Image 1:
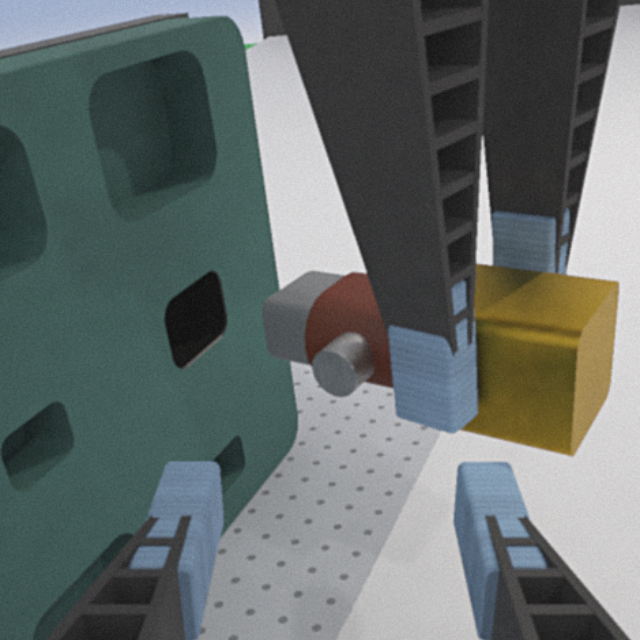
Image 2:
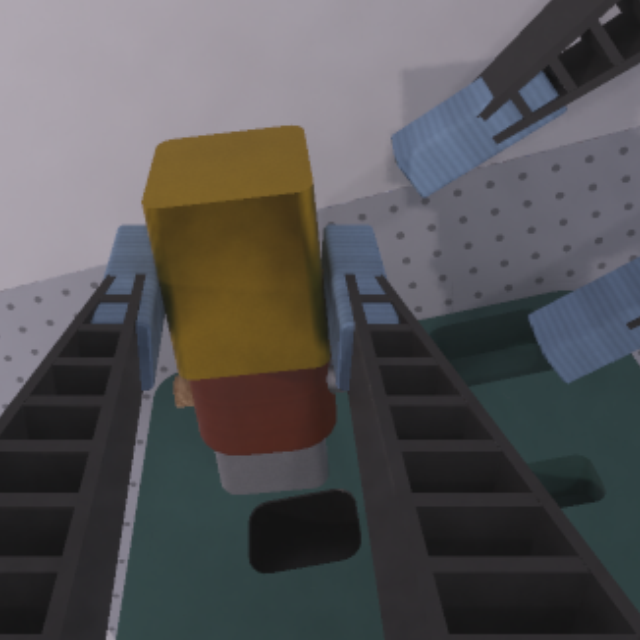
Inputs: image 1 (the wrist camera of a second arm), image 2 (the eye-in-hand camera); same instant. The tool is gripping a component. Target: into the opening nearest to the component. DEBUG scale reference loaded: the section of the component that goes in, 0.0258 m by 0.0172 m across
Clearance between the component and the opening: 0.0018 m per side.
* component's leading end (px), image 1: (290, 312)
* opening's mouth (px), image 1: (197, 319)
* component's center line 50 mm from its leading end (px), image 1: (461, 343)
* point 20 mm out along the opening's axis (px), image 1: (258, 325)
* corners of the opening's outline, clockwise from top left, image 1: (161, 307), (217, 266), (229, 329), (177, 374)
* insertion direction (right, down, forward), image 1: [-0.91, -0.12, 0.39]
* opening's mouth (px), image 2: (303, 529)
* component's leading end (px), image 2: (274, 463)
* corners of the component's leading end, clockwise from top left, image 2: (226, 442), (321, 433), (328, 486), (224, 496)
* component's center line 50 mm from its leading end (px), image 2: (248, 296)
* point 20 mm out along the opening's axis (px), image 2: (285, 477)
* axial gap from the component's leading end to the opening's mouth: 30.7 mm
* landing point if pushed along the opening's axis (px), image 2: (304, 545)
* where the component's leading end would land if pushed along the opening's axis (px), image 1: (195, 303)
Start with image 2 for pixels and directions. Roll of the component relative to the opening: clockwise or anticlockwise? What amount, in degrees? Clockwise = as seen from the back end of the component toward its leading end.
0°
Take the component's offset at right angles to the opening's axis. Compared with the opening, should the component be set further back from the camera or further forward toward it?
Further back
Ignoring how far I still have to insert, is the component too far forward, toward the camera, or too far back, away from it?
It's too far forward.
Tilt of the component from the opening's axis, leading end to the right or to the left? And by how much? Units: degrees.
left, 8°
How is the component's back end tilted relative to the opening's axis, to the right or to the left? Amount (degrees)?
right, 8°
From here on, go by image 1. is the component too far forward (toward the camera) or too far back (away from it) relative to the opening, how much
too far forward, 2.1 mm
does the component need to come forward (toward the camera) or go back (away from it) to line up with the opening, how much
back, 2.1 mm
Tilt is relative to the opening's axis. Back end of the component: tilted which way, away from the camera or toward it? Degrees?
Toward the camera, 7°
